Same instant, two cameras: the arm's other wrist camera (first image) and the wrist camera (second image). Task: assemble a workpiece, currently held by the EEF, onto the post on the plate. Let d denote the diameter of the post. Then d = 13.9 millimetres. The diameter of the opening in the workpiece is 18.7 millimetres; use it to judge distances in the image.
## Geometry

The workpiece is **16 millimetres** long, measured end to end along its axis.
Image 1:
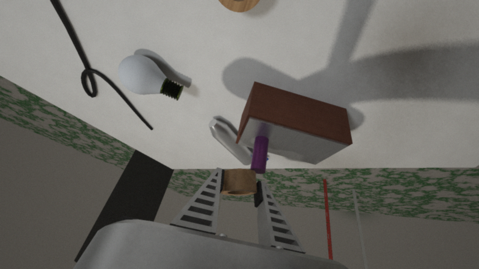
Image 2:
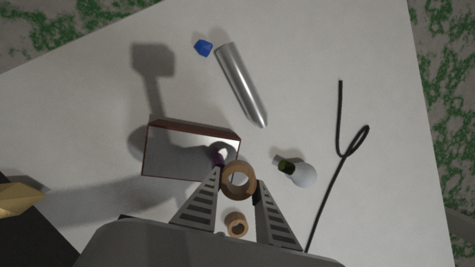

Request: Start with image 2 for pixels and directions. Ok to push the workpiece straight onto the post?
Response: Not yet. Tilt the workpiece's back end 10° to the right and 7° away from the viewer, pivoting on its leading end. Shift the workpiece 15 mm to the left and 8 mm toward the viewer. Then guide it straight on.
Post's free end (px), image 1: (257, 171)
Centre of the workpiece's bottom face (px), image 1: (238, 173)
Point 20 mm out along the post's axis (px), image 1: (254, 193)
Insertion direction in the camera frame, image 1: [0.18, -0.84, 0.51]
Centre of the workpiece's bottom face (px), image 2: (238, 175)
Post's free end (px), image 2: (219, 170)
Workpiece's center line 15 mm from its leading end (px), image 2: (238, 182)
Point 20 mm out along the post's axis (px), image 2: (221, 180)
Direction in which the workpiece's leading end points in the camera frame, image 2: [0.02, -0.12, 0.99]
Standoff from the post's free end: 6 mm
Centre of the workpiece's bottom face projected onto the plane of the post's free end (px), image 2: (237, 173)
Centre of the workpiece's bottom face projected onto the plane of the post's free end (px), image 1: (239, 166)
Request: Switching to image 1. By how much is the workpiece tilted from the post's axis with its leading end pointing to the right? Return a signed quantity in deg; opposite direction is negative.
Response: -11
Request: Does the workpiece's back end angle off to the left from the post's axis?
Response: No
